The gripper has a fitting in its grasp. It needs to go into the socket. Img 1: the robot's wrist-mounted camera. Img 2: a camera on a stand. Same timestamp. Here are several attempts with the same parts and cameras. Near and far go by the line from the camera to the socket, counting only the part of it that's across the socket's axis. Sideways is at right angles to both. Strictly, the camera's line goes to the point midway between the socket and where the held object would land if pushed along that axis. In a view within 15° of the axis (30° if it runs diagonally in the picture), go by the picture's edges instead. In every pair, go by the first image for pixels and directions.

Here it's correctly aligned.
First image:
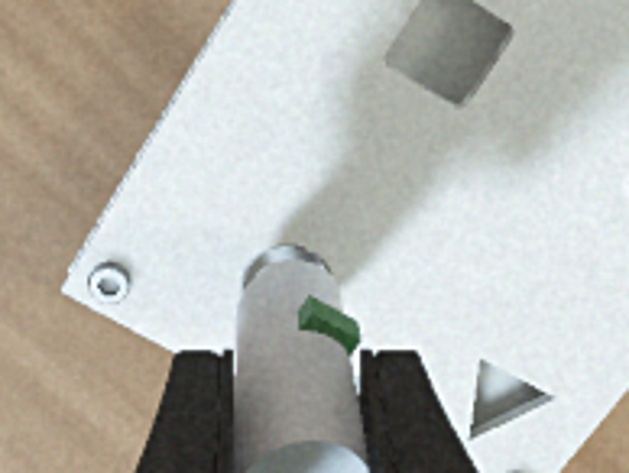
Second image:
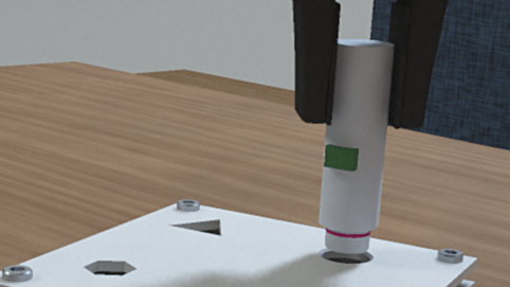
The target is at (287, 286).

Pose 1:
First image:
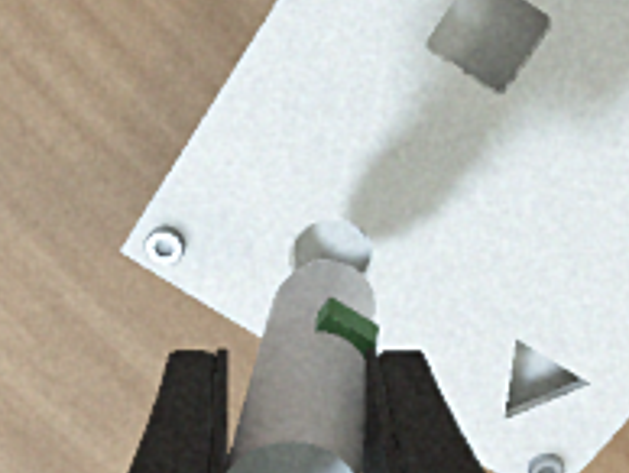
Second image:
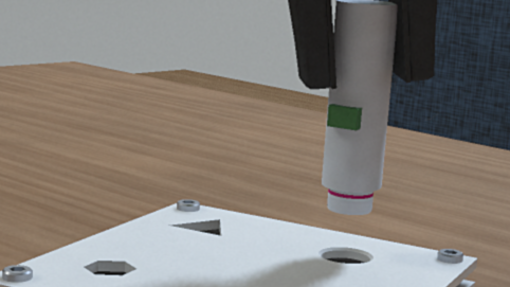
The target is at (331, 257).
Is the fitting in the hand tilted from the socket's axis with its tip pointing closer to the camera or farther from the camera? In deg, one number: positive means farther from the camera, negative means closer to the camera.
0
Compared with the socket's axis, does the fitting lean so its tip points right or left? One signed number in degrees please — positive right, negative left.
0
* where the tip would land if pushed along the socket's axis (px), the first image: (331, 258)

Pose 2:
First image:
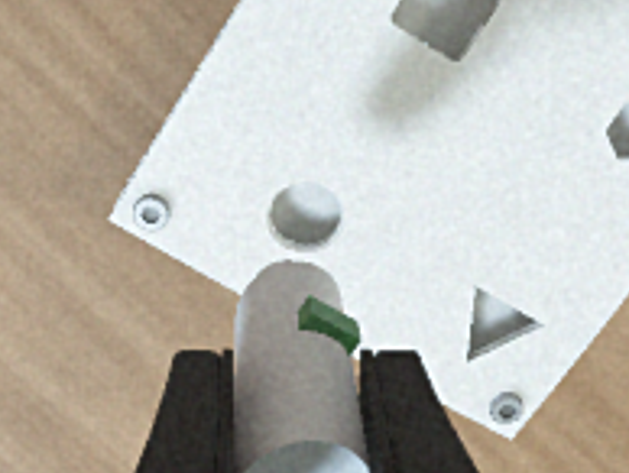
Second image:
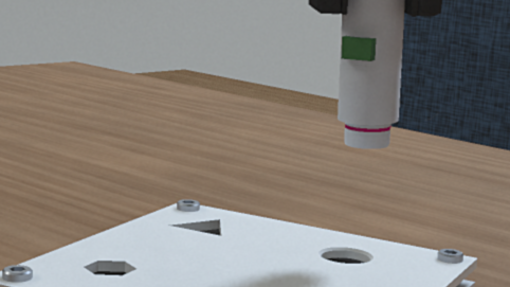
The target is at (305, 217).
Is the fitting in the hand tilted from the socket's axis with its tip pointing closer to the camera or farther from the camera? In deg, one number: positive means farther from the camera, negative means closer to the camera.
0
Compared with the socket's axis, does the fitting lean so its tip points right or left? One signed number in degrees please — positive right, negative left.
-2
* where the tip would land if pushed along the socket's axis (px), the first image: (288, 218)

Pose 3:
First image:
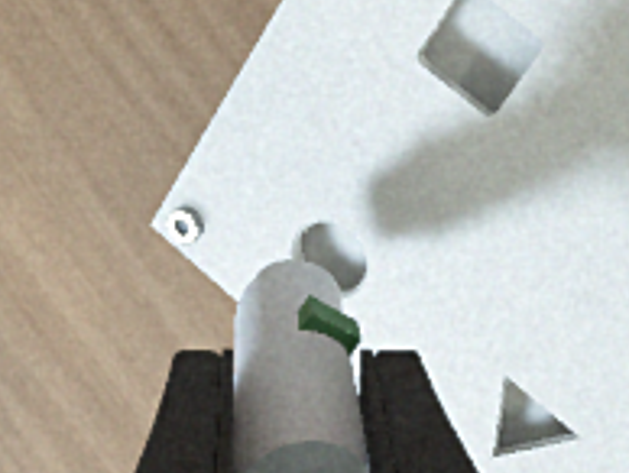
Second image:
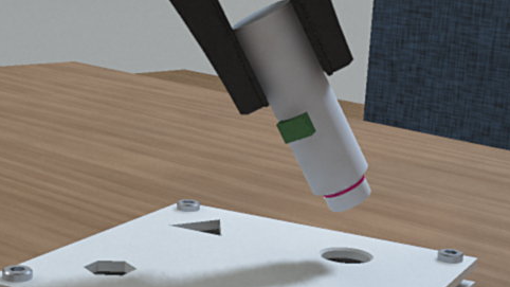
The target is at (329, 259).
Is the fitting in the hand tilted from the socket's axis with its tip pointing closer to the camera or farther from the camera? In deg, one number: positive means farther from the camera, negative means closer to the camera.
21
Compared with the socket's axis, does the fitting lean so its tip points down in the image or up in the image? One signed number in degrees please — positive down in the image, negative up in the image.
-21
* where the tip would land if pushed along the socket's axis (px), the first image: (329, 256)

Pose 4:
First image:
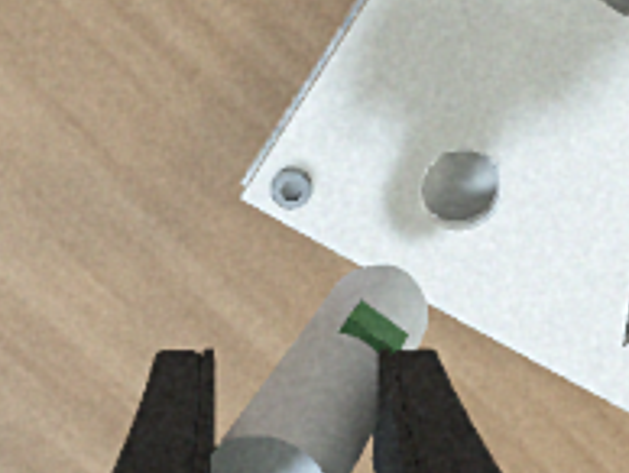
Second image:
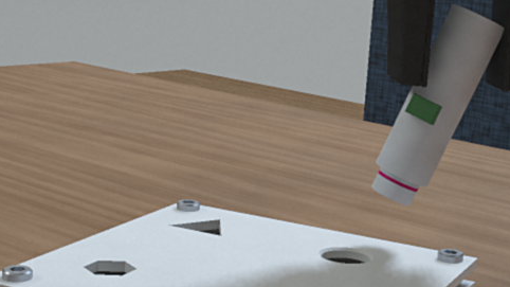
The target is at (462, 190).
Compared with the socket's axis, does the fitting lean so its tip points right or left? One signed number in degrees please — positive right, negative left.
20
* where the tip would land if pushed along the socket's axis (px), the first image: (378, 262)

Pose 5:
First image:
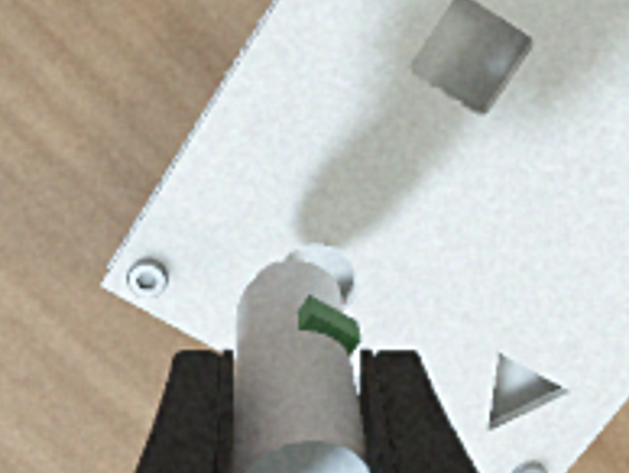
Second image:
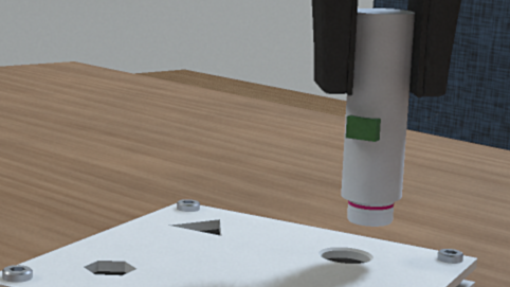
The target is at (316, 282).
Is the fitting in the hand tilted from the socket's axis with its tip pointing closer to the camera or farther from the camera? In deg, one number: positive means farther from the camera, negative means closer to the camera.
0
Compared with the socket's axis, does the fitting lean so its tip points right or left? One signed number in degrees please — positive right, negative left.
-1
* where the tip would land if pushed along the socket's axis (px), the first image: (287, 263)
